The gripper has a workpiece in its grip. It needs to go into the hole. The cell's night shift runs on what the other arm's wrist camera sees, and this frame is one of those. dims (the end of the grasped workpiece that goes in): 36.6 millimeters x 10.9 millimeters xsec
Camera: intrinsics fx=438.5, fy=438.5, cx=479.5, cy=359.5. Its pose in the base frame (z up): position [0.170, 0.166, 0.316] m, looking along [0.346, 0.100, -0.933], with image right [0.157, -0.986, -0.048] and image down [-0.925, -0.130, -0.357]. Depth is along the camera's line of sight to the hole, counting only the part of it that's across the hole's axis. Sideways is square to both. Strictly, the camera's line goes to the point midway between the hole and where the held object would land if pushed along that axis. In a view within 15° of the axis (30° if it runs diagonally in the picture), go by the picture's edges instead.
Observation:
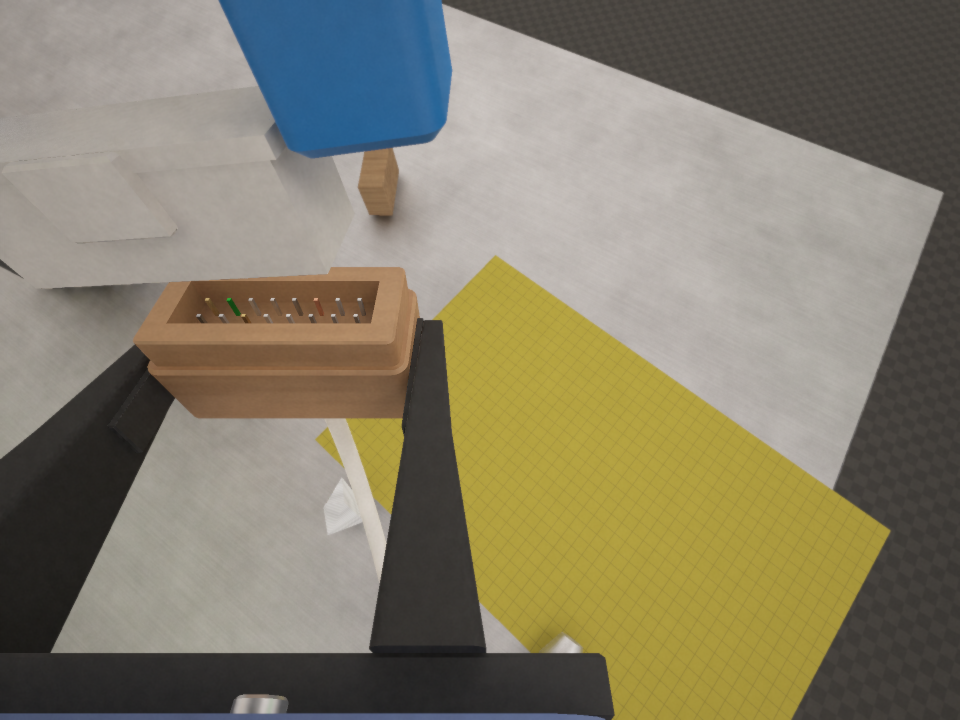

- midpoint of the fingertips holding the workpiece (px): (124, 153)

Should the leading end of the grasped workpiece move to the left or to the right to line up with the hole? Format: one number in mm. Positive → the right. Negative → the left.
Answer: +6.1

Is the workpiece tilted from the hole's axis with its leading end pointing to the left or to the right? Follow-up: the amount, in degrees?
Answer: 5° right

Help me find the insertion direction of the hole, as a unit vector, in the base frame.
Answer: [-0.29, 0.00, -0.96]
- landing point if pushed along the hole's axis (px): (275, 374)

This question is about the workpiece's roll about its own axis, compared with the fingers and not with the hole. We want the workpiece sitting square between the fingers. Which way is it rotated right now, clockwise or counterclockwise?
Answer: Right now it's rotated clockwise, by 5°.
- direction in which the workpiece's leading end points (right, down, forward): [0.13, 0.62, 0.77]

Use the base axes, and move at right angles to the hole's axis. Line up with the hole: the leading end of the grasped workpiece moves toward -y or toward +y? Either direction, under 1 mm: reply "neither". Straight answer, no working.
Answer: +y
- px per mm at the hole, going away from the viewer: 3.6
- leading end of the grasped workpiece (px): (198, 252)
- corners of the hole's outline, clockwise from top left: (191, 281), (379, 281), (370, 323), (166, 323)
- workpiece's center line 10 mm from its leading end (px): (137, 172)

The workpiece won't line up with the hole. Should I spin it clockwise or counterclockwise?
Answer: Spin it 5° counterclockwise.
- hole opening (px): (277, 301)
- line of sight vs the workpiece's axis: 64°

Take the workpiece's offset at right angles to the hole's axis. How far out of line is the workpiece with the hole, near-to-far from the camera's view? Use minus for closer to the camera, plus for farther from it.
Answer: -16.4 mm

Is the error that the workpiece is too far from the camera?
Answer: No

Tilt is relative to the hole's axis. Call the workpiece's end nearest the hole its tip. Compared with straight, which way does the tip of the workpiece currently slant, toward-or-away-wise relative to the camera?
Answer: Toward the camera

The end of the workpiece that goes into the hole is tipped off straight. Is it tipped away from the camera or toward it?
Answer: toward
